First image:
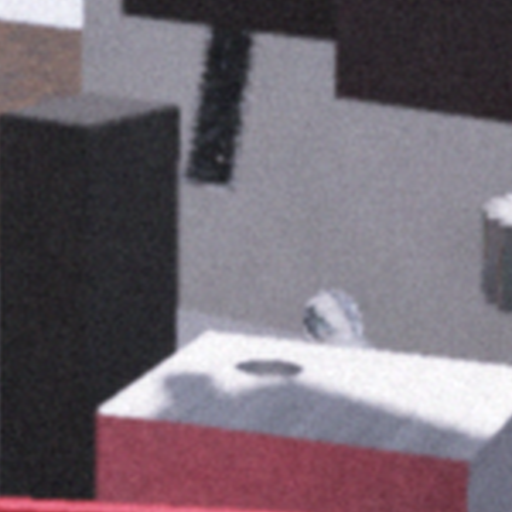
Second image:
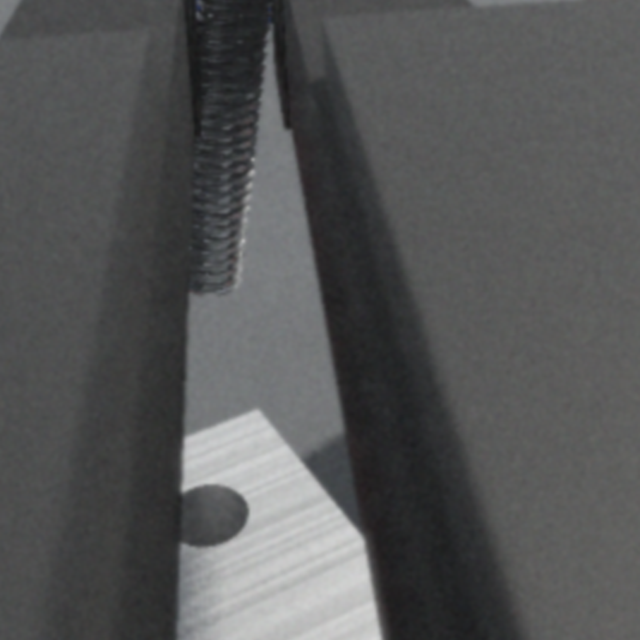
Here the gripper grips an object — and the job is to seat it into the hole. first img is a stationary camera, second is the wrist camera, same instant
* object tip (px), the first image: [208, 185]
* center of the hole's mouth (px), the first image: [268, 367]
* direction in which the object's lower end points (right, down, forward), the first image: [-0.15, 0.99, 0.03]
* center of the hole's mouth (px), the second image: [206, 514]
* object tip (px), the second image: [205, 278]
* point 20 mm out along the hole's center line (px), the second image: [188, 353]
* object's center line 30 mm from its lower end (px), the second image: [233, 25]
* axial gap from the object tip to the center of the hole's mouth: 0.0208 m
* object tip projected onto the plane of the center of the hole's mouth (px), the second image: [222, 433]
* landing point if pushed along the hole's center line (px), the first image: [205, 344]
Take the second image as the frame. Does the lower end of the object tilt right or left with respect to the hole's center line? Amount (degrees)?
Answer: left, 11°
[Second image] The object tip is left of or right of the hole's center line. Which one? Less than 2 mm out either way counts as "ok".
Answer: right
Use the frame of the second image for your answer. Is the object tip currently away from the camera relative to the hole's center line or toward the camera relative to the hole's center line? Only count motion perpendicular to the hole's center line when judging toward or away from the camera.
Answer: away
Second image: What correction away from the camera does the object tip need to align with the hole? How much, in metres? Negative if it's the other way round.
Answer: -0.0124
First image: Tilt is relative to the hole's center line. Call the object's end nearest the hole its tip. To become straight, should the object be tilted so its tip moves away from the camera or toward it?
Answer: It should be tilted so its tip moves away from the camera.
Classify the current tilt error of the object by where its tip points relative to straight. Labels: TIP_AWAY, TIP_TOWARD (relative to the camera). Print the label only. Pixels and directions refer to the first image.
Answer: TIP_TOWARD
